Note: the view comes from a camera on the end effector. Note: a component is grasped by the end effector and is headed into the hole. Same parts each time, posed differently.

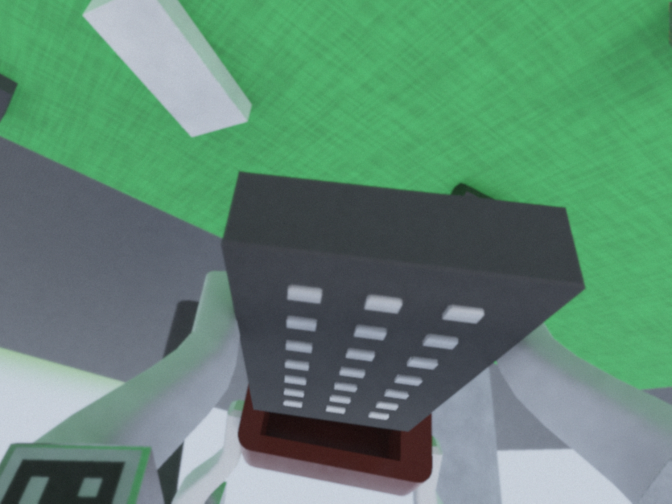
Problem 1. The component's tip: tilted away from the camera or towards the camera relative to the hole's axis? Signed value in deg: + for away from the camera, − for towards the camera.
4
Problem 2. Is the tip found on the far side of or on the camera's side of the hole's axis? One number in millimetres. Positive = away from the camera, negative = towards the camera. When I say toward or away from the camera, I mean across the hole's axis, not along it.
1.3
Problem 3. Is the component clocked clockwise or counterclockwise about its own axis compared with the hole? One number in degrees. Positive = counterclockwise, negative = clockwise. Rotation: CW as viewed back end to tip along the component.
2
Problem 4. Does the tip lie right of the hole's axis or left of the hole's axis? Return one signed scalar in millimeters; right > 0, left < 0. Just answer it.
-2.4
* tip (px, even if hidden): [331, 398]

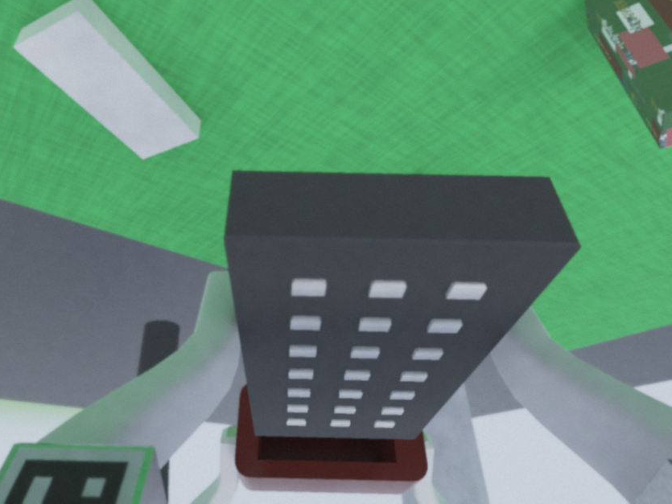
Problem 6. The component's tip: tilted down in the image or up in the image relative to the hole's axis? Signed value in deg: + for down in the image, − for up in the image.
0
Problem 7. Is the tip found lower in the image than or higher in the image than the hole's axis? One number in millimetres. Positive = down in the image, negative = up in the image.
0.0
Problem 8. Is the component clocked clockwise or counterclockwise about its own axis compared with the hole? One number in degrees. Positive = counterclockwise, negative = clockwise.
0
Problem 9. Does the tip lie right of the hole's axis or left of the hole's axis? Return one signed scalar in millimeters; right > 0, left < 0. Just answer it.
0.0
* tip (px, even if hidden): [333, 415]
